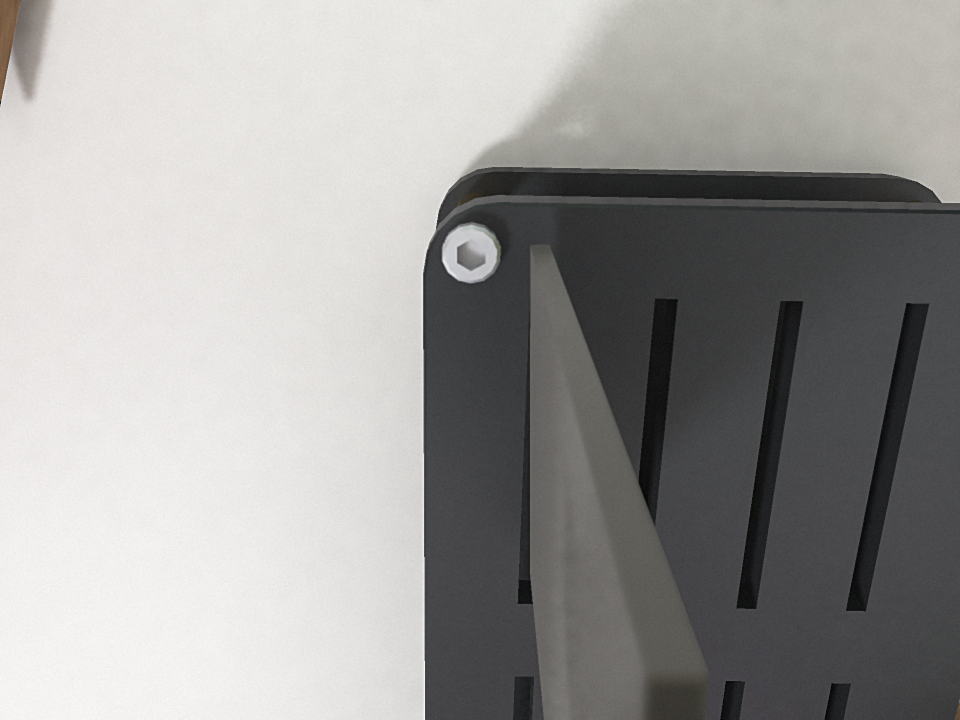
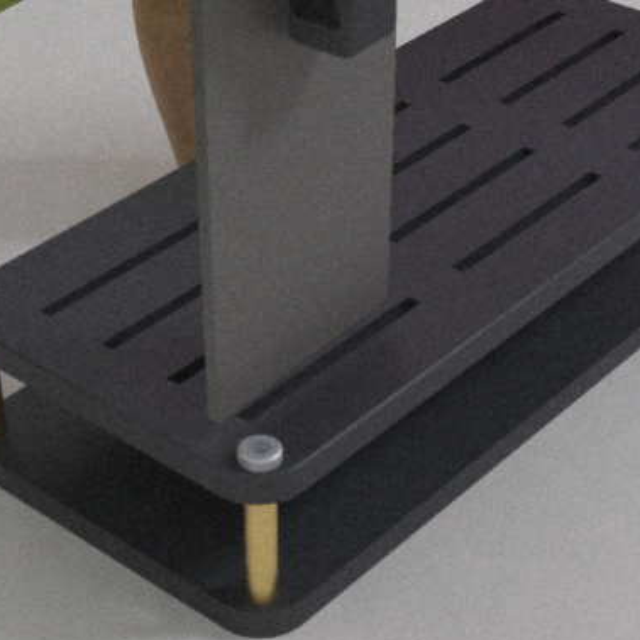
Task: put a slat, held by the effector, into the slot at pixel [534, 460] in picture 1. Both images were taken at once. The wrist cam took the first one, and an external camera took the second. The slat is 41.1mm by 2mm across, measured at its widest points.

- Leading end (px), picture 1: (538, 420)
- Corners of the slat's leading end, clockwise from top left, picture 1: (530, 244), (549, 244), (546, 572), (530, 573)
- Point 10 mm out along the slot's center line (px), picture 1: (539, 501)
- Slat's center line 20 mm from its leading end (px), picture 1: (552, 507)
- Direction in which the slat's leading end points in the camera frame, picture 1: [0.01, -0.33, 0.94]
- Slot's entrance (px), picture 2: (332, 356)
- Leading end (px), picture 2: (301, 356)
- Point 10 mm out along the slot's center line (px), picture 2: (332, 302)
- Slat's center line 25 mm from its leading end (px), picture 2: (301, 213)
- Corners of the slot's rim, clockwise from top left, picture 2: (235, 415), (408, 296), (420, 302), (248, 422)
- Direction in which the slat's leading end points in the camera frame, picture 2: [0.03, 0.80, 0.60]
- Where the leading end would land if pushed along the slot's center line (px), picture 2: (301, 377)
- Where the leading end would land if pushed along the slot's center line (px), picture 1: (536, 407)
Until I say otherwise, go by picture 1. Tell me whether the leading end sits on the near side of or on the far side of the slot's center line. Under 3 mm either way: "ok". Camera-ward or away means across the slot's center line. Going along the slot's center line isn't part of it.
Near side
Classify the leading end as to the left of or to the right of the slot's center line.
Right
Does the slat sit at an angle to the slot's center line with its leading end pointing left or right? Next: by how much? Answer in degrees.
0 degrees
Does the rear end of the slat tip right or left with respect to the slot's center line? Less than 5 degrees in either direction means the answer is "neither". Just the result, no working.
neither
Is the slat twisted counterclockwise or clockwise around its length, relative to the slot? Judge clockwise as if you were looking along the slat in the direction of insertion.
Counterclockwise
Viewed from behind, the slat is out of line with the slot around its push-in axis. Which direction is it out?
Counterclockwise
